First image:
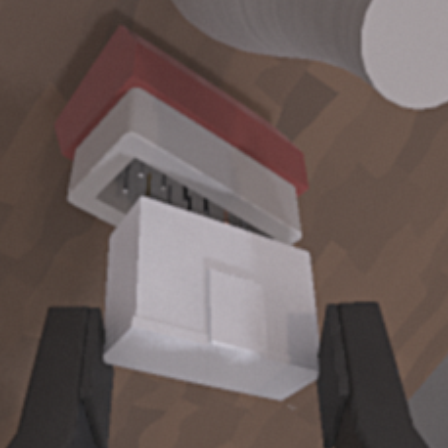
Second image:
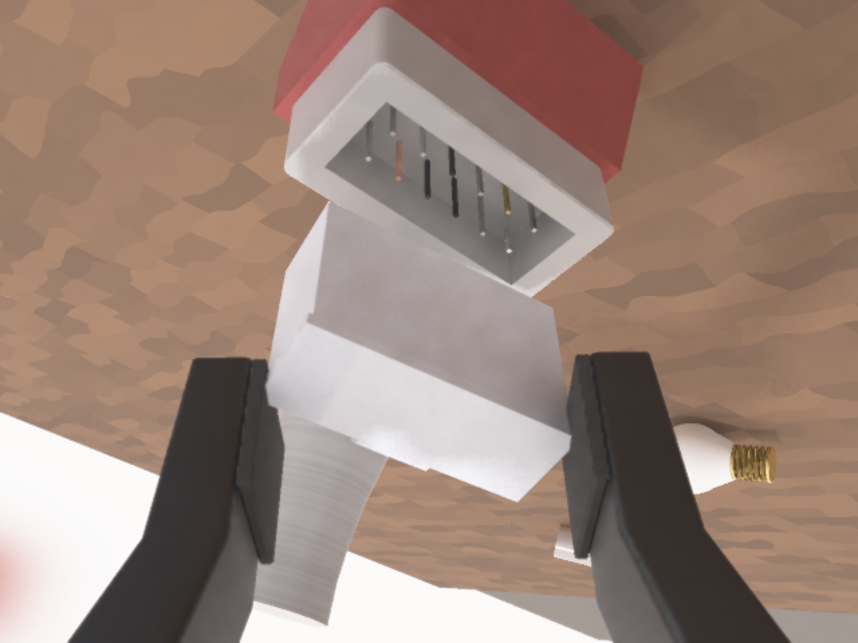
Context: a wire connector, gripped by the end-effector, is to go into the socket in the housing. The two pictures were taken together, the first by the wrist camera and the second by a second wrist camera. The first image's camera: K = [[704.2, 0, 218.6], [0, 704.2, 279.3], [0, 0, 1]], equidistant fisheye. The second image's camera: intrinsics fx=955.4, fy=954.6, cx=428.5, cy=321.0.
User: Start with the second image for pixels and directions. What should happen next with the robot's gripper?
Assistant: Swing the wire connector's tail end 7 degrees further from the camera, pivoting on its leading end. Turn it 10 degrees clockwise, as seen from its tail end. Move the wire connector 5.5 mm to the right and 6.1 mm nearer to the camera. Then push it straight in.
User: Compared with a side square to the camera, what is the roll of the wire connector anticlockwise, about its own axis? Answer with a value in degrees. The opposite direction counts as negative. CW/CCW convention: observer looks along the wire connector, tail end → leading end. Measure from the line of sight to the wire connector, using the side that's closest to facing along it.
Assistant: -30
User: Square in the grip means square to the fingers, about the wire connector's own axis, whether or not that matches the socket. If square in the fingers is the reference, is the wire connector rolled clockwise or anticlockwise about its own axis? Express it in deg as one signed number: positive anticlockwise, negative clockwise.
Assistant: -31
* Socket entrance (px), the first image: (187, 218)
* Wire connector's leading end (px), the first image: (211, 243)
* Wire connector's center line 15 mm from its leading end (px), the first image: (213, 306)
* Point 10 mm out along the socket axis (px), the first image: (186, 252)
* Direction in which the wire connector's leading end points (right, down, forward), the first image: [-0.03, -0.85, 0.53]
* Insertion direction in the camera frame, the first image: [-0.02, -0.78, 0.63]
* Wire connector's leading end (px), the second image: (421, 288)
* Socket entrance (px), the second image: (454, 201)
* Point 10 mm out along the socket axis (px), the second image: (456, 244)
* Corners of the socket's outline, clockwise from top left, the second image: (386, 101), (576, 234), (511, 285), (324, 167)
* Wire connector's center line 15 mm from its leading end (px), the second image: (421, 353)
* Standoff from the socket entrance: 13.1 mm
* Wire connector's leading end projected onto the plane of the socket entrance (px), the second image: (420, 232)
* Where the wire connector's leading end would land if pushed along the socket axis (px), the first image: (211, 198)
